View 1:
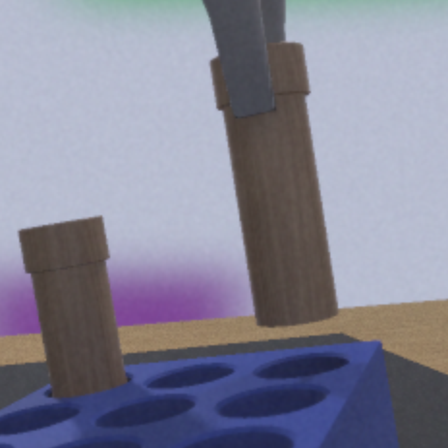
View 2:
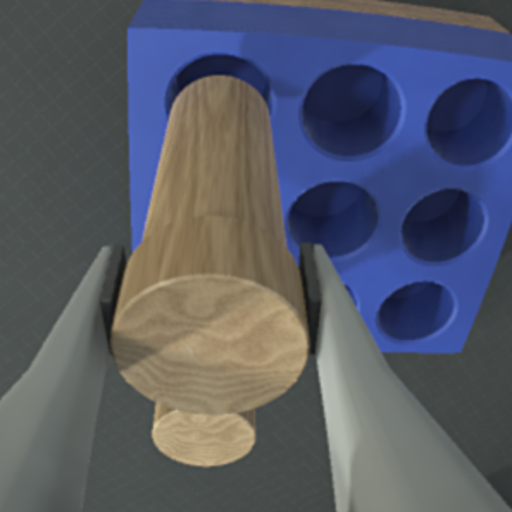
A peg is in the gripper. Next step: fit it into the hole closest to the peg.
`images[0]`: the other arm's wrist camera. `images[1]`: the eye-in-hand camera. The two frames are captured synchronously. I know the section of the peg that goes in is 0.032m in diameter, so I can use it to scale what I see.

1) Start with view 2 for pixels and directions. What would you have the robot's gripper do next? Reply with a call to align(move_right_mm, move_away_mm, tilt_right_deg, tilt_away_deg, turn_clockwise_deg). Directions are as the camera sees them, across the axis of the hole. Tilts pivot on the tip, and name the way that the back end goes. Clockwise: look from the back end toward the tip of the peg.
align(0.1, 1.3, 0, 1, 0)
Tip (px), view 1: (297, 318)
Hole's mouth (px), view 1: (301, 365)
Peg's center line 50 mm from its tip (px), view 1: (277, 189)
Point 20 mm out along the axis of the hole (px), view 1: (293, 314)
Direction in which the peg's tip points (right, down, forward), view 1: [0.16, 0.99, 0.03]
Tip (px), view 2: (219, 122)
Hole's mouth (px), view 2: (220, 104)
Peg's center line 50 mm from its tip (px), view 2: (216, 203)
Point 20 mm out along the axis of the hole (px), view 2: (220, 128)
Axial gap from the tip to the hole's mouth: 18.2 mm
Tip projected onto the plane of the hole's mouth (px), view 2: (220, 100)
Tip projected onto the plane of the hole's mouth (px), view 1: (305, 364)
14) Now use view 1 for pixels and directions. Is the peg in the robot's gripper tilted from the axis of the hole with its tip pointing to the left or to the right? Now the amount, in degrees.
Left, 1 degree
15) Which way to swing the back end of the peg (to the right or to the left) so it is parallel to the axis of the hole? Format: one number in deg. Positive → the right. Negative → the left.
-1
